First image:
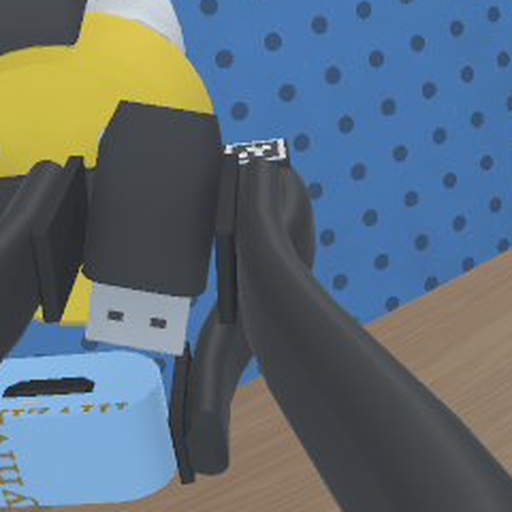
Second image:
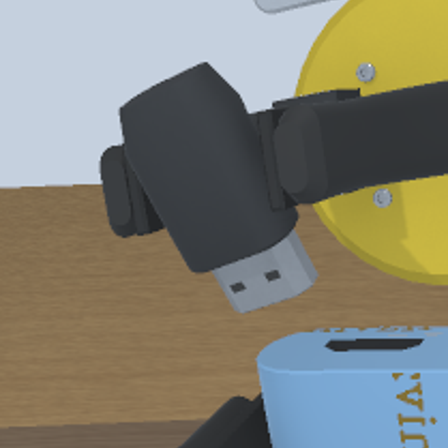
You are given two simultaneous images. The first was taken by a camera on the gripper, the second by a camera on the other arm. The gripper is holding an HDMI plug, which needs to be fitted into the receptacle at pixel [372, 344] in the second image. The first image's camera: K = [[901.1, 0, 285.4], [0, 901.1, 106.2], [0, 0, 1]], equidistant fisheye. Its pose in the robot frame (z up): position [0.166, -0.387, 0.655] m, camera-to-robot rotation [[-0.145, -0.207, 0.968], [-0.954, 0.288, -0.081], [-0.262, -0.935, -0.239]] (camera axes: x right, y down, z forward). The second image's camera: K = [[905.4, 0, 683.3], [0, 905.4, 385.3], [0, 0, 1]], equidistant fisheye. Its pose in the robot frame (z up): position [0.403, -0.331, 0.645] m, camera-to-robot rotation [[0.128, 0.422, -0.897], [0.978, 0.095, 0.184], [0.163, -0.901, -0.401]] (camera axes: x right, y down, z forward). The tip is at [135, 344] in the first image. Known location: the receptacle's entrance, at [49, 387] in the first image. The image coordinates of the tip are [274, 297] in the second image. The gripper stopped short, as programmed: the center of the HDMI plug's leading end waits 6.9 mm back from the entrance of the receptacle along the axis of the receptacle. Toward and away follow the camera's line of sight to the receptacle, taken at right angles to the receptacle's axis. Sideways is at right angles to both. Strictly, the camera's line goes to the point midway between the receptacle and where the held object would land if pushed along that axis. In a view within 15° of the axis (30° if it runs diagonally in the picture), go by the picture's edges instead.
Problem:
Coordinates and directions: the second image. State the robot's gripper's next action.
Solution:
Tilt the HDMI plug's back end 20 deg to the right and 8 deg away from the viewer, pivoting on its tip. Shift the HDMI plug 13.1 mm to the right and 6.8 mm toward the viewer. Then slide it straight in.
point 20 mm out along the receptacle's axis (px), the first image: [19, 268]
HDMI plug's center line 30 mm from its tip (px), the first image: [164, 138]
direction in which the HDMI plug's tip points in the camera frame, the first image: [-0.15, 0.99, -0.01]
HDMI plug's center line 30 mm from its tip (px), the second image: [176, 114]
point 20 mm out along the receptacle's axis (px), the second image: [357, 203]
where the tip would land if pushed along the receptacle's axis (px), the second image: [281, 343]
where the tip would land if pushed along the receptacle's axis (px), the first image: [143, 384]
